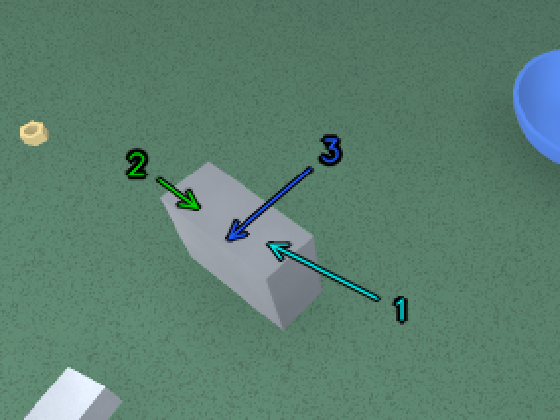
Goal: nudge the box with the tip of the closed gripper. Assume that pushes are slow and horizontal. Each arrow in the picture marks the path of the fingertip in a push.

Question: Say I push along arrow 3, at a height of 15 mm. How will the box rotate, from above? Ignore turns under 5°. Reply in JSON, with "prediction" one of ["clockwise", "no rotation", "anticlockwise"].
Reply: {"prediction": "anticlockwise"}
